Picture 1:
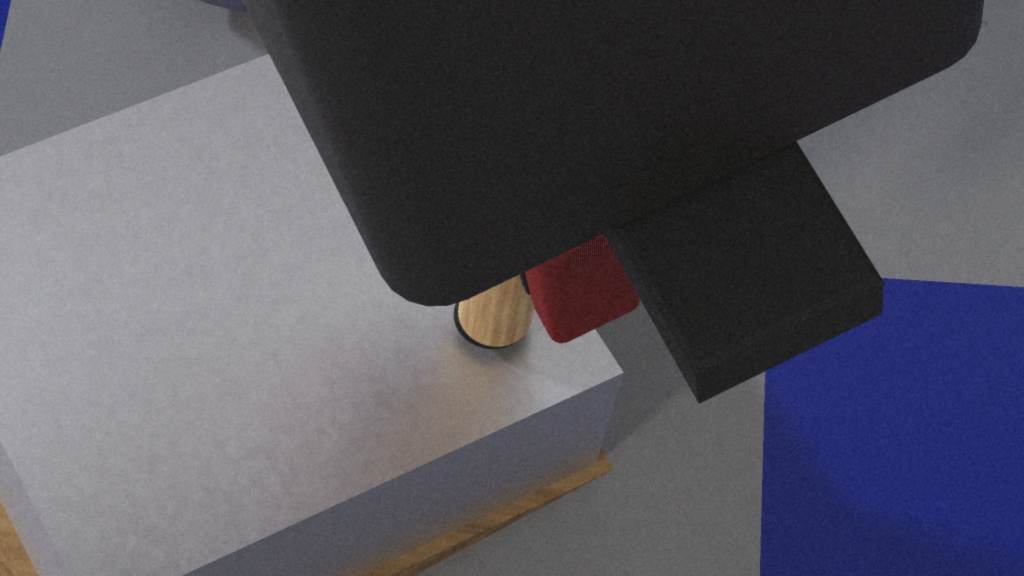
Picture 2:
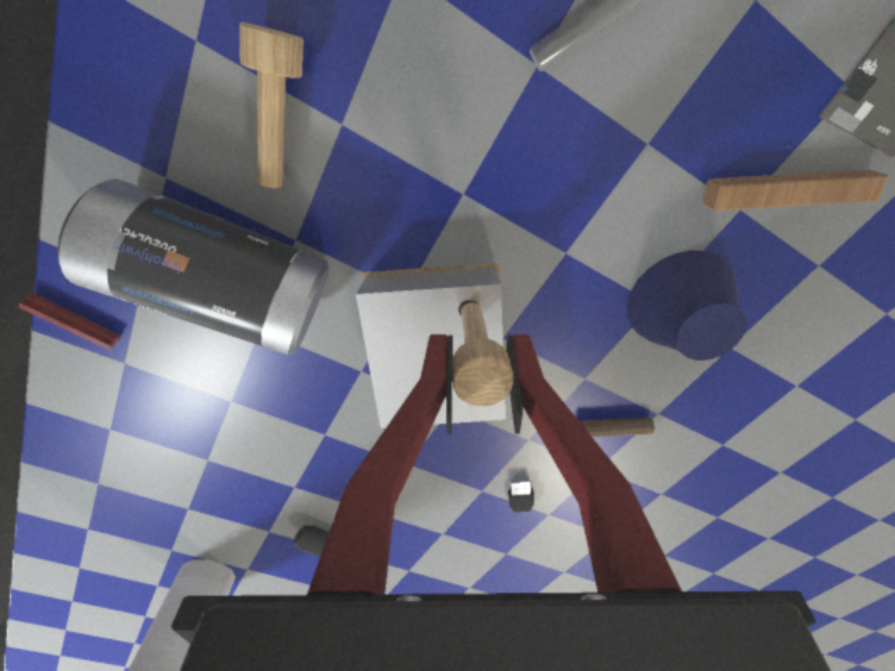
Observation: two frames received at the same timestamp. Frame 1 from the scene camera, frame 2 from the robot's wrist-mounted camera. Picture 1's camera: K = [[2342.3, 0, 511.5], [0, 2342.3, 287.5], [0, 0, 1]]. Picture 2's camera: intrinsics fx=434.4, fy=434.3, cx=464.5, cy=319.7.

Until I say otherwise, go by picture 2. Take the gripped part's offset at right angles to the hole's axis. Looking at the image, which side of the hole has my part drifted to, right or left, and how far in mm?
Right, 1 mm

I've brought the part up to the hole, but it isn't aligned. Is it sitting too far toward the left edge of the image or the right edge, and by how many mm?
The right edge, 1 mm

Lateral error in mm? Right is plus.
1 mm

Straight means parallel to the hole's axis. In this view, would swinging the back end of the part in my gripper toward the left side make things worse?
No

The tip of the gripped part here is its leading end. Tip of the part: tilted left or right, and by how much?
Left by 2°

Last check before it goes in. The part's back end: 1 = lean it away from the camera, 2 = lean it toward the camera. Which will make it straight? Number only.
2

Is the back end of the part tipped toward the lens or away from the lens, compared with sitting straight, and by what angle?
Away from the lens, 2°
